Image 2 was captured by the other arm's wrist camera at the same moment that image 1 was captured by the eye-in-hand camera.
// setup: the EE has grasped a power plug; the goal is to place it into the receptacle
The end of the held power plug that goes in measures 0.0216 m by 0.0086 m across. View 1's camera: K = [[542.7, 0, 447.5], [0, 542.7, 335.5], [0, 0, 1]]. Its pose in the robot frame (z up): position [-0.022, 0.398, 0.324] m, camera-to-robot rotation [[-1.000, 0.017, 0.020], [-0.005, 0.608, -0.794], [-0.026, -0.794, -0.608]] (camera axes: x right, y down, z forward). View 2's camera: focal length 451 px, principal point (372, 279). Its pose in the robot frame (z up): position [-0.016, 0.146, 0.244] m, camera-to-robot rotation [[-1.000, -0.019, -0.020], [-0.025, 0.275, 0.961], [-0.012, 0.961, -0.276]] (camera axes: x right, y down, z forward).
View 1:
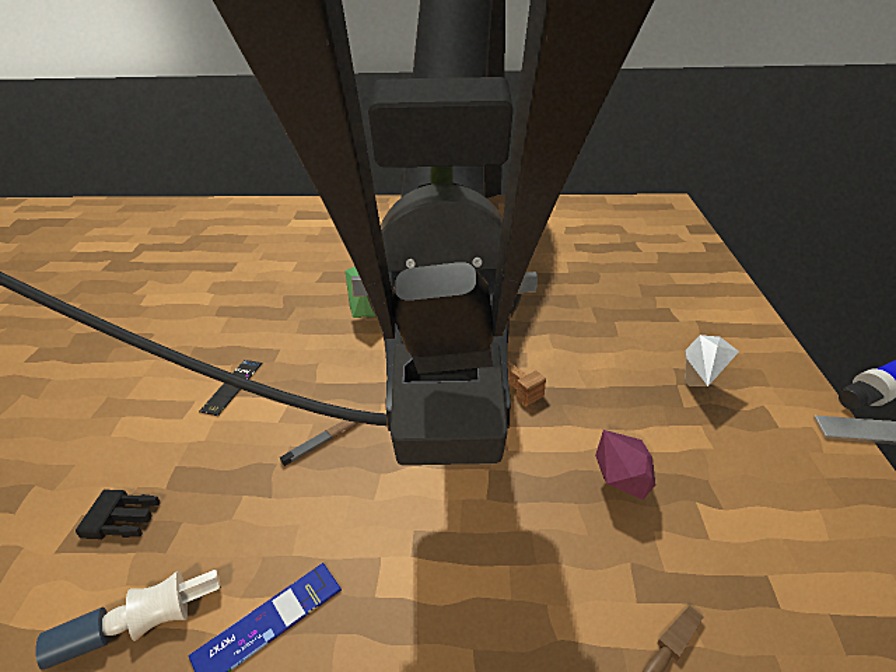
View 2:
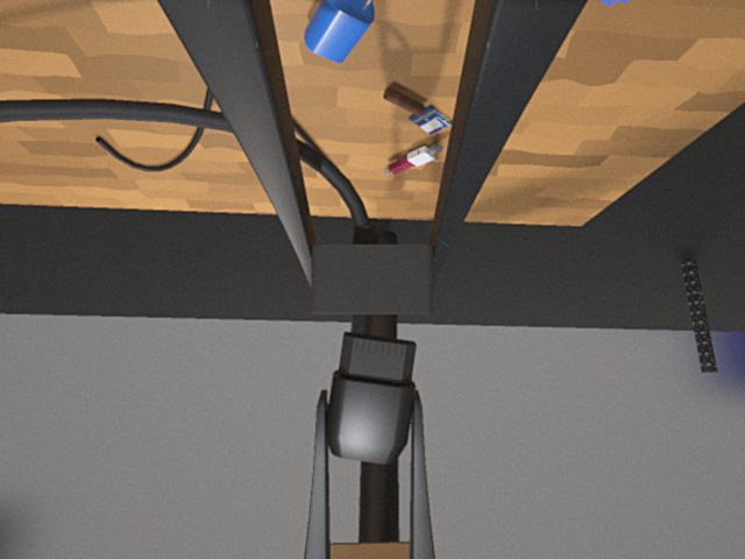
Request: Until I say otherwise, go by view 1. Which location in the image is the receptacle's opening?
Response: (440, 368)
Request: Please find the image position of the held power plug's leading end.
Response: (455, 357)
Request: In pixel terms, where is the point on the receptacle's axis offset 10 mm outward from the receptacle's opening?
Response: (440, 350)
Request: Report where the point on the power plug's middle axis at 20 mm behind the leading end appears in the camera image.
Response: (444, 317)
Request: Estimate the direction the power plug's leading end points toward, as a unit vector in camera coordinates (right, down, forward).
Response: [0.15, 0.56, 0.82]
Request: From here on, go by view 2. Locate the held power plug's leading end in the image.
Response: (380, 338)
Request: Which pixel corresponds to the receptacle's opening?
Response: (365, 311)
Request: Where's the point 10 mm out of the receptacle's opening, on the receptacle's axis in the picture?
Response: (365, 345)
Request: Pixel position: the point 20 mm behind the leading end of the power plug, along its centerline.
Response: (370, 405)
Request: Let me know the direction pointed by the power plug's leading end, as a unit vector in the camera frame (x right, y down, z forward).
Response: [0.14, -0.99, -0.03]
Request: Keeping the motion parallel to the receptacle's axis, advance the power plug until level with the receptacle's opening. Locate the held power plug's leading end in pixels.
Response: (380, 310)
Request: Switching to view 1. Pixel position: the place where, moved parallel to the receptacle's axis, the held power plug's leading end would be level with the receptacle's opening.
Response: (455, 372)
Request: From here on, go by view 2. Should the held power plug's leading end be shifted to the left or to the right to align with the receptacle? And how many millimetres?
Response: 4 mm left
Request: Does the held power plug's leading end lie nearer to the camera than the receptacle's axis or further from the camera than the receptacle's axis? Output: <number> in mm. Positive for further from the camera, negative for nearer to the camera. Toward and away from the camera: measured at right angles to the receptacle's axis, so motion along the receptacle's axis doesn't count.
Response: 2
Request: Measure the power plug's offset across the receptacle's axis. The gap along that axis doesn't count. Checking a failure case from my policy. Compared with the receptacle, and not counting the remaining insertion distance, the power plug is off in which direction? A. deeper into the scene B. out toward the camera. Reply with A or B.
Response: A
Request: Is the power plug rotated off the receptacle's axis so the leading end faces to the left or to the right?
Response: right
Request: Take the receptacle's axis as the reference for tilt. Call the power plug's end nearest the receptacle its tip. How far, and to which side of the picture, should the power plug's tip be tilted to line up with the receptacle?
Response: 8° to the left
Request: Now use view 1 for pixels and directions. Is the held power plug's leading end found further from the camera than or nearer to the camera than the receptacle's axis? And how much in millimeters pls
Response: 2 mm nearer
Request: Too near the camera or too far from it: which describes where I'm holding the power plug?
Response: Too near the camera.
